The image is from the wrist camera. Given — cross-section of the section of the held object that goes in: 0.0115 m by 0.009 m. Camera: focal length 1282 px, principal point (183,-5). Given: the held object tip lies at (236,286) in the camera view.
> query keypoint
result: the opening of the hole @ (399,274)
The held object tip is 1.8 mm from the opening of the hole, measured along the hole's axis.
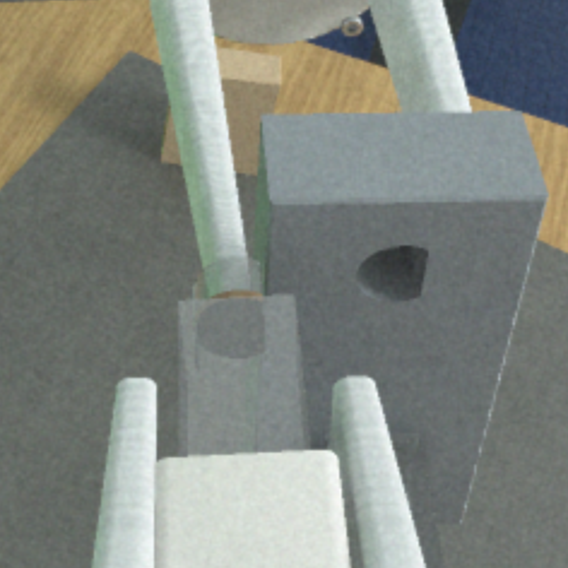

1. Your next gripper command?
Tilt the held object's back end 4.0° farther from the camera, pivoting on its tip. Turn it 4.2° clockwise, as seen from its back end. Move the held object 21.8 mm right and 3.8 mm farther from the camera. Then slide it straight in.
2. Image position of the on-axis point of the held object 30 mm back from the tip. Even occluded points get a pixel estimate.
(247,485)
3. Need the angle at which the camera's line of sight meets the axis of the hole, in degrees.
51.9°
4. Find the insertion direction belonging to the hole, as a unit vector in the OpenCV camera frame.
[-0.02, -0.63, 0.78]
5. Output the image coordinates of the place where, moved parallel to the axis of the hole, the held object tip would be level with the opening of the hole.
(235,275)
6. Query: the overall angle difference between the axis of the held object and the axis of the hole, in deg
4.0°
